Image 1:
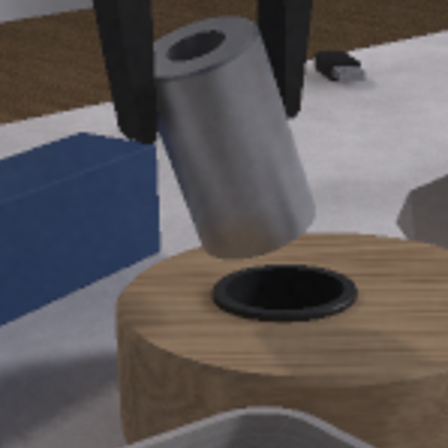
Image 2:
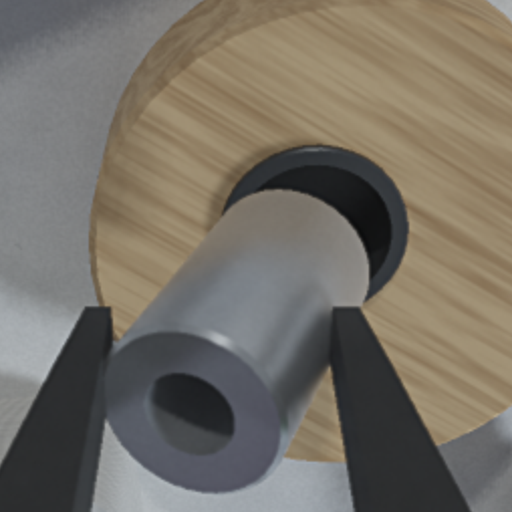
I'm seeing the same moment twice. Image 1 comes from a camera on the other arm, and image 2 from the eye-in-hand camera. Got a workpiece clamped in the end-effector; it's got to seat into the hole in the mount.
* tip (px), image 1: x=258, y=225
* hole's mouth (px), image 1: x=284, y=288
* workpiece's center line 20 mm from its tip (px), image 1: x=232, y=149
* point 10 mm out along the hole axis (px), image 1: x=284, y=247
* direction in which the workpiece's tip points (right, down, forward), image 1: [0.30, 0.76, 0.57]
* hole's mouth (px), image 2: x=314, y=236
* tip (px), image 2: x=288, y=265
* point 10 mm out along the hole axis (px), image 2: x=318, y=261
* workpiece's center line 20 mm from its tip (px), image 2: x=249, y=323
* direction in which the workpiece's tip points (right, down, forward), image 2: [0.37, -0.44, 0.82]
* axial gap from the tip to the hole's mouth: 15.9 mm
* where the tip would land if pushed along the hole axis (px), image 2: x=283, y=224
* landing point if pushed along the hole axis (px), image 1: x=259, y=290

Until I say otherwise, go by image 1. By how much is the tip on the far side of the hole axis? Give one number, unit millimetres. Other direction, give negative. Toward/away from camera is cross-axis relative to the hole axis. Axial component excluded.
-1.1

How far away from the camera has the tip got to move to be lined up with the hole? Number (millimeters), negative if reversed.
+1.1

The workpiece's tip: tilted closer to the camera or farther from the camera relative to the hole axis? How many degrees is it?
12° farther

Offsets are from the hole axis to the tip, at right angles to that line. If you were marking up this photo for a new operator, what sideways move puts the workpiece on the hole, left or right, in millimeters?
Right, 5.9 mm

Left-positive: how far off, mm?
5.9 mm

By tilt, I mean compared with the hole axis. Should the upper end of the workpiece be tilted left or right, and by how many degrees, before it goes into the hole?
Right, 16 degrees

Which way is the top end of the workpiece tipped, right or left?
It's tipped left.
